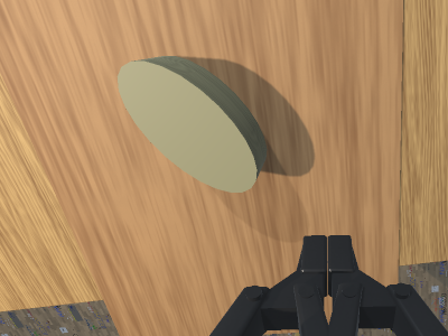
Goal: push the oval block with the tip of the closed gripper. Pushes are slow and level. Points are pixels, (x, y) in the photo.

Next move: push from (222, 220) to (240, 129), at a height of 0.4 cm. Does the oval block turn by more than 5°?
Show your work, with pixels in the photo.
In the photo, it goes mostly up.
The center of mass is at (202, 123). Projected to the push's height, it's at (210, 117).
The push's line passes right of the center of mass.
Pushing up, right of the center of mass, turns it counterclockwise.
Answer: Yes
